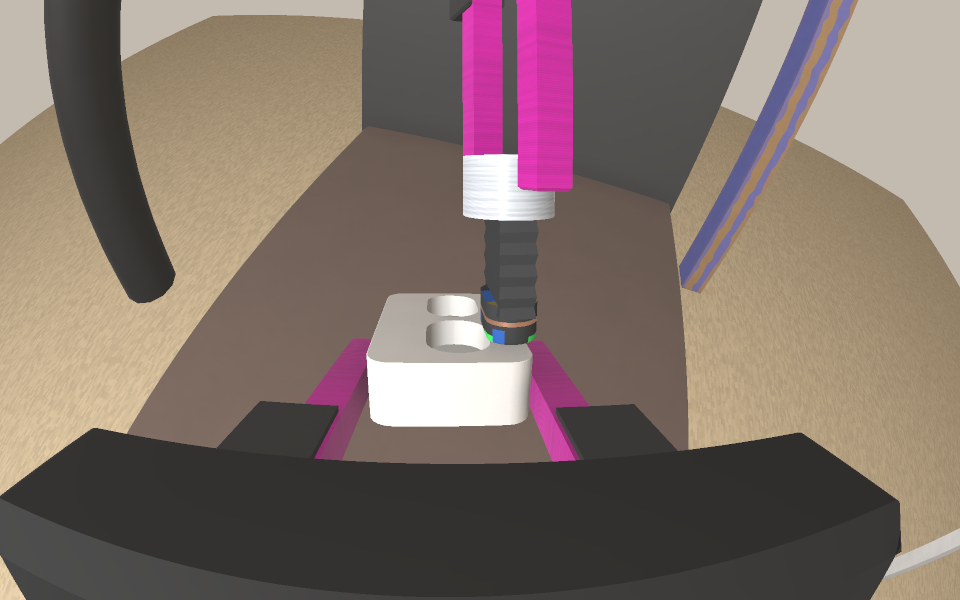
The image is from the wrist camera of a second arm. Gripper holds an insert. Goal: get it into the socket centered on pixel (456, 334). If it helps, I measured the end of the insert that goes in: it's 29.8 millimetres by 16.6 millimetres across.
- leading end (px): (507, 329)
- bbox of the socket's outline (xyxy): [425, 320, 489, 352]
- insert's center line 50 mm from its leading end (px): (508, 179)
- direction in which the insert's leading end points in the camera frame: [0.00, 0.96, 0.29]
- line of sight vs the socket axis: 71°
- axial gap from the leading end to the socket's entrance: 2.0 mm
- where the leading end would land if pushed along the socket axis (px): (506, 334)

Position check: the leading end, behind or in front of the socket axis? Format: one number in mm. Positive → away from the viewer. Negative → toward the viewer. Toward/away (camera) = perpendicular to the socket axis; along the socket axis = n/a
2.0

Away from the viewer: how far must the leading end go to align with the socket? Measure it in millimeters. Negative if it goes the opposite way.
-2.0

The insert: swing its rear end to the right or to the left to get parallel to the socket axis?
right

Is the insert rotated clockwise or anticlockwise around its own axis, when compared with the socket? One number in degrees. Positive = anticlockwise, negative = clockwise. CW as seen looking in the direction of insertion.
1

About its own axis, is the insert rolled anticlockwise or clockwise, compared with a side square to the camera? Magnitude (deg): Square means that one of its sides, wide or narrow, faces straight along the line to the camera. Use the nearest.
anticlockwise, 10°

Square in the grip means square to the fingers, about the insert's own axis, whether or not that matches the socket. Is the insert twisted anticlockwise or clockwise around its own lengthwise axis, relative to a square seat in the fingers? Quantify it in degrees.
clockwise, 15°

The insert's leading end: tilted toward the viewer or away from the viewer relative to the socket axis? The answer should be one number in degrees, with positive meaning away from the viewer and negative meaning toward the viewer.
2

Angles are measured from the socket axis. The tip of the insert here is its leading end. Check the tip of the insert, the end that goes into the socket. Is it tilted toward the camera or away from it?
Away from it
